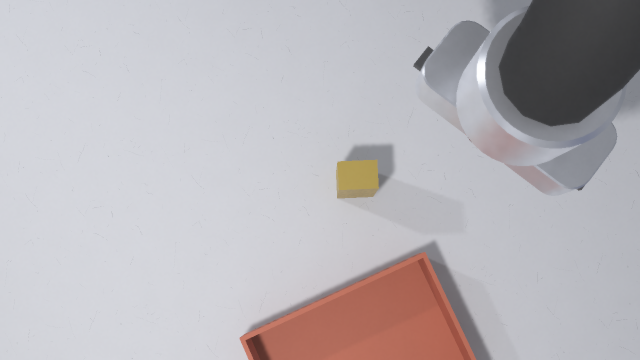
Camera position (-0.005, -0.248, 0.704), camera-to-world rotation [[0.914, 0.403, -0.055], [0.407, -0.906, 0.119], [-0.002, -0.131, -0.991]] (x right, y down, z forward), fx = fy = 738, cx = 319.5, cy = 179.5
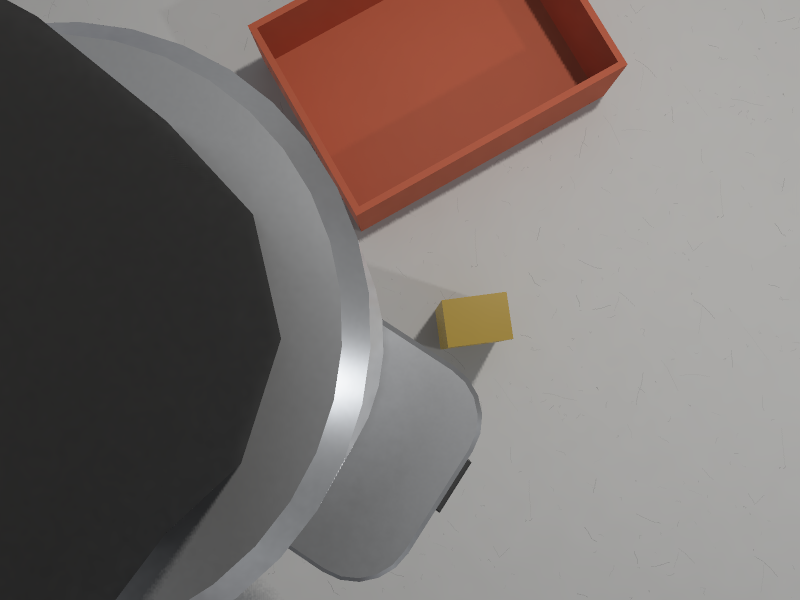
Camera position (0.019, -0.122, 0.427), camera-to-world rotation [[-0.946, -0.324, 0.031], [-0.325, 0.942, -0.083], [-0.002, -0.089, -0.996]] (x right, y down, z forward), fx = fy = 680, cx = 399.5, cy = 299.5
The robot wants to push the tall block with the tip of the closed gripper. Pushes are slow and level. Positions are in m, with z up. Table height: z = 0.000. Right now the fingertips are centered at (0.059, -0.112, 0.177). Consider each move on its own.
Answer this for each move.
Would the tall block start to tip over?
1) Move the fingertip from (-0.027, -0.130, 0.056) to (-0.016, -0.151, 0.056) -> Yes
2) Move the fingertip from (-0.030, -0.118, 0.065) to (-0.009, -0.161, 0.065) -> Yes
